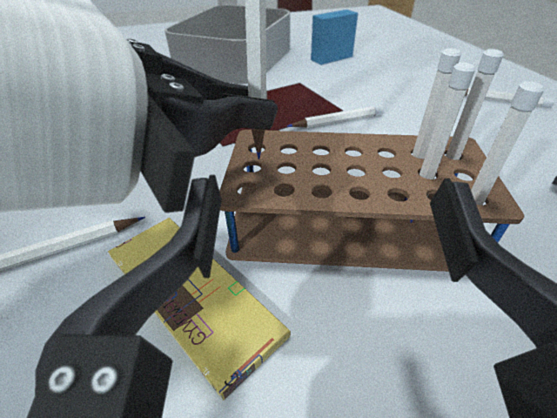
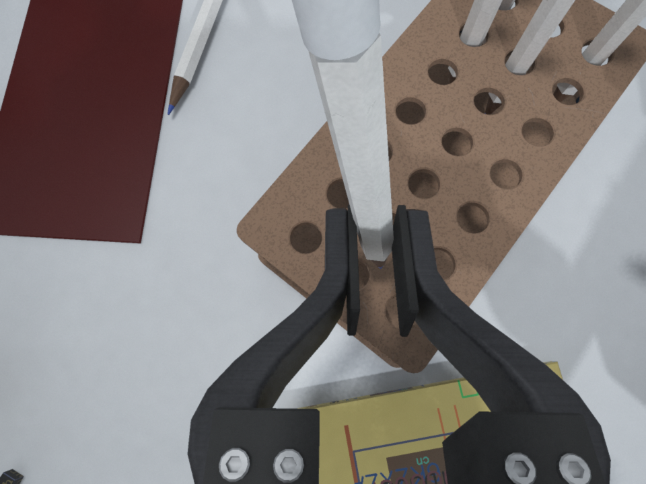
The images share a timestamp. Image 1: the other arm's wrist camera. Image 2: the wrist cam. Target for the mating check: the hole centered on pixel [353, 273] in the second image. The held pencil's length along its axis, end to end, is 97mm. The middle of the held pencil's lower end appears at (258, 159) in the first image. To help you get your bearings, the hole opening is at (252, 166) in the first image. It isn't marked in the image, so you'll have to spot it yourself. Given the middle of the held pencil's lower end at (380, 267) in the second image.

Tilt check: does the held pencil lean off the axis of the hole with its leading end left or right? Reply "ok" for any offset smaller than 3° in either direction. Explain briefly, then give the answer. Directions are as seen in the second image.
Leading end at (380, 267)
50 mm back along its center line: (367, 189)
If it were straight, that would be at (405, 218)
The difference has a component of 36.1 px left
At about 5.25 px/mm, that's 36.1 / 5.25 = 6.9 mm
Its back end leans asin(6.9 / 50) = 8° that way, so its leading end points right
=> Right

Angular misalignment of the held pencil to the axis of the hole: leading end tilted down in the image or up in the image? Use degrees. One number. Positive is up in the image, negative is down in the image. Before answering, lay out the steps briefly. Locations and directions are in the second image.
Leading end at (380, 267)
50 mm back along its center line: (367, 189)
If it were straight, that would be at (405, 218)
The difference has a component of 31.1 px up in the image
At about 4.95 px/mm, that's 31.1 / 4.95 = 6.3 mm
Its back end leans asin(6.3 / 50) = 7° that way, so its leading end points down in the image
=> -7
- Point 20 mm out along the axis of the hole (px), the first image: (249, 135)
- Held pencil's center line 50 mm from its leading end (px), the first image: (256, 58)
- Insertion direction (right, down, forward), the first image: [0.00, 0.74, 0.68]
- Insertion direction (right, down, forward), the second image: [0.04, 0.23, 0.97]
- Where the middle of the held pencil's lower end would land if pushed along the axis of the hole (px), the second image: (378, 272)
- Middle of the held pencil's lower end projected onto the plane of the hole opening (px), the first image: (259, 172)

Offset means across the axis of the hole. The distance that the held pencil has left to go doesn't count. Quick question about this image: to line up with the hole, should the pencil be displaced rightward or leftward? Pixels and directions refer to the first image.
It should be displaced leftward.

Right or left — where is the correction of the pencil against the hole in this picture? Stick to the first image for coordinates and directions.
Left
